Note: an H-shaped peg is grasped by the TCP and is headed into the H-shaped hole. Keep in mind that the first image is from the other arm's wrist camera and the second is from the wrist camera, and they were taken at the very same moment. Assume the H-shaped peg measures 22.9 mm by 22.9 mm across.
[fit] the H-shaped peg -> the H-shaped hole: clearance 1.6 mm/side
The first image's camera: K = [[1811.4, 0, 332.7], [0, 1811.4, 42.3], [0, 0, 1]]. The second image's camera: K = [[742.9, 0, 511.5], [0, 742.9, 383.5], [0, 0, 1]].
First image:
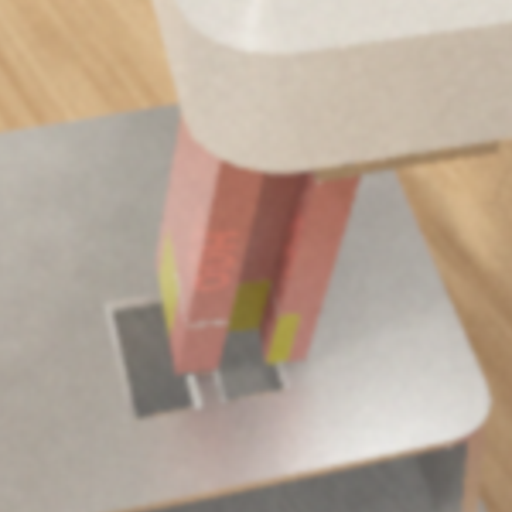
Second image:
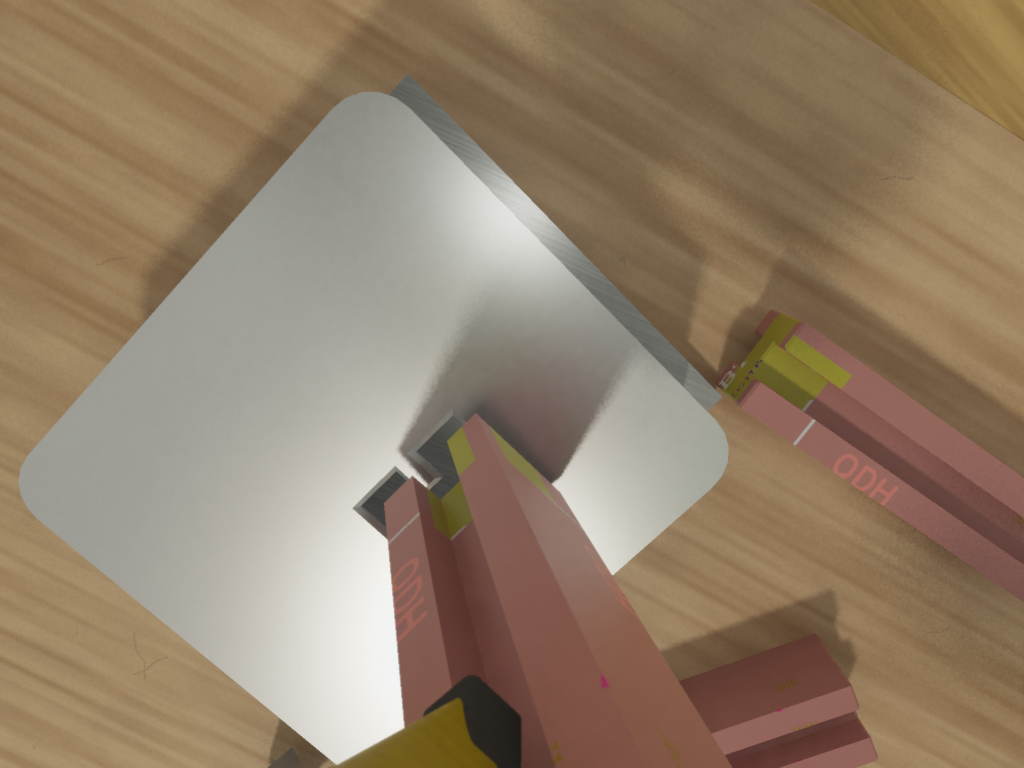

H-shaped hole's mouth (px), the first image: (195, 345)
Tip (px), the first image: (229, 312)
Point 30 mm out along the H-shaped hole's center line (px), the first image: (188, 225)
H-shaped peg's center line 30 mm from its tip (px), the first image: (252, 213)
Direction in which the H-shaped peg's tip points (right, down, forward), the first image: [-0.17, 0.66, 0.74]
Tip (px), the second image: (473, 496)
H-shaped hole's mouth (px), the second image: (454, 508)
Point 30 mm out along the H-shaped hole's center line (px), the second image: (436, 586)
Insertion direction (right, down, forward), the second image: [0.02, -0.23, 0.97]
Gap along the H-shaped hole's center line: 6.1 mm
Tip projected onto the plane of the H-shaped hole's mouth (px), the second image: (476, 484)
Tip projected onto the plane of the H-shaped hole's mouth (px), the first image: (230, 335)
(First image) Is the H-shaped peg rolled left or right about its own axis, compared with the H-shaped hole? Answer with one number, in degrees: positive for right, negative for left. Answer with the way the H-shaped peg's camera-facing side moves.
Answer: -2
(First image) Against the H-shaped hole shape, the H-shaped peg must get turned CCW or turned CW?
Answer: CCW
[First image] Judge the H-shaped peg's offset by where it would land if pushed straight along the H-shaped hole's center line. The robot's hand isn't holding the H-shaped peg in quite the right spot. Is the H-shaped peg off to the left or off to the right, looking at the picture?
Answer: It's off to the right.
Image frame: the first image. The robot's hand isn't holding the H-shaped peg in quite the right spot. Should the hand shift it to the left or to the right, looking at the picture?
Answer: It should shift it to the left.
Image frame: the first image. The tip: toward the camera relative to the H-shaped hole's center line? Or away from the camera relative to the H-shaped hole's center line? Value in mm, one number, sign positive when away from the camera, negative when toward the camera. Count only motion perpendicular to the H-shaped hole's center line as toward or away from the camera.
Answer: 1.7
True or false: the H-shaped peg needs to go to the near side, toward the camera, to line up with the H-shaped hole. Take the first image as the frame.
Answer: True
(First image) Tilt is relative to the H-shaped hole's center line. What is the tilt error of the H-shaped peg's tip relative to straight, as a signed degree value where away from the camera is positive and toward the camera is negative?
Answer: +10°
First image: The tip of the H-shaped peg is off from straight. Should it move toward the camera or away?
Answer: toward
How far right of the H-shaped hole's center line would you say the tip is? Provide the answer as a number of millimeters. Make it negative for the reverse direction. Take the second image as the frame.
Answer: 3.0
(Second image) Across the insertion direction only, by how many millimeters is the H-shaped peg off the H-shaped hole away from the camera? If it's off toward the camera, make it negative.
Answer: -5.8 mm
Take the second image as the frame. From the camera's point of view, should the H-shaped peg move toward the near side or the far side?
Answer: Toward the far side.
